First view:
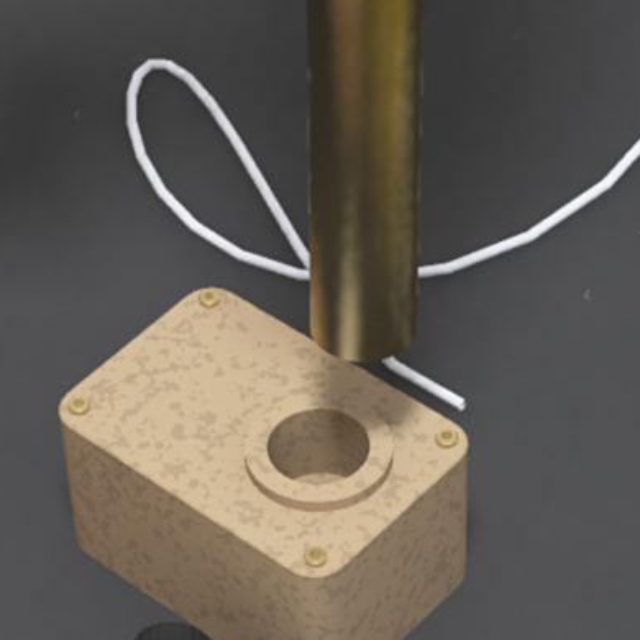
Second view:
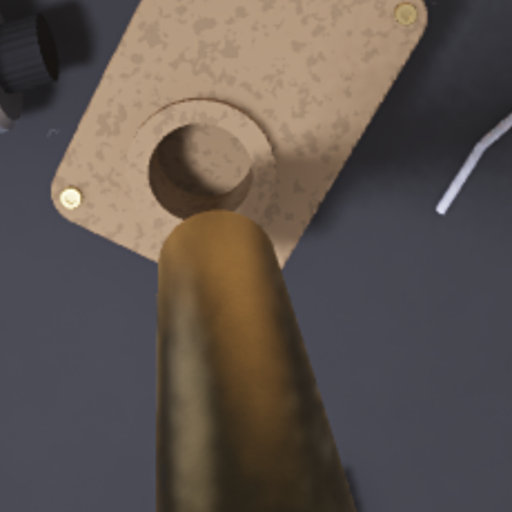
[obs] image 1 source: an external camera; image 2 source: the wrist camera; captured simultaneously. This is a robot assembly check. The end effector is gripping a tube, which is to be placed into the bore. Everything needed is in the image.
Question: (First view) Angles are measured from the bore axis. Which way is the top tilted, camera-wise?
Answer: Away from the camera.
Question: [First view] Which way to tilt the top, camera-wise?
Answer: Toward the camera.
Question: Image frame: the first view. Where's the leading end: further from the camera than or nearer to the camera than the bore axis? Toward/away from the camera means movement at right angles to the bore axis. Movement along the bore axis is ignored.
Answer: Further
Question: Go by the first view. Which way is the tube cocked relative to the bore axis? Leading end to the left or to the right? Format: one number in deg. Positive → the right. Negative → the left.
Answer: -1
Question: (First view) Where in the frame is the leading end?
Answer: (363, 327)
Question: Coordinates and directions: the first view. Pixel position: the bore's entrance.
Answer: (318, 446)
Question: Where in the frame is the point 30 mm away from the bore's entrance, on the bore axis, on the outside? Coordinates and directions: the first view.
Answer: (314, 349)
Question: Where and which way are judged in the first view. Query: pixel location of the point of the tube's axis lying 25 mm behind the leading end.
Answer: (364, 232)
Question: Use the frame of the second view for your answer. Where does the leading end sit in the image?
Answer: (217, 267)
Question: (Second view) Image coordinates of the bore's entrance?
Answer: (200, 173)
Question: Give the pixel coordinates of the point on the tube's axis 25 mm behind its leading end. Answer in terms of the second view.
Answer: (225, 318)
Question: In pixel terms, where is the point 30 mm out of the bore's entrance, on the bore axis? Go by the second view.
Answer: (190, 213)
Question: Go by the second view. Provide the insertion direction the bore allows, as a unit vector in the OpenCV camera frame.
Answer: [0.00, -0.53, 0.85]
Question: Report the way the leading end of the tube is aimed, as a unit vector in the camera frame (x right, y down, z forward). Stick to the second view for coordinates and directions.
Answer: [-0.09, -0.52, 0.85]
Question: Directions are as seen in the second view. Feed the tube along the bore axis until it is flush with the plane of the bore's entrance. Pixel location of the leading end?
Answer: (224, 215)
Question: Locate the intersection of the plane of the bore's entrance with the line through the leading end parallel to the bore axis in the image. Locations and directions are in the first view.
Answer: (365, 435)
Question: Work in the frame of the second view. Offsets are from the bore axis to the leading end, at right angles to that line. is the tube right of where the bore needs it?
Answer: yes
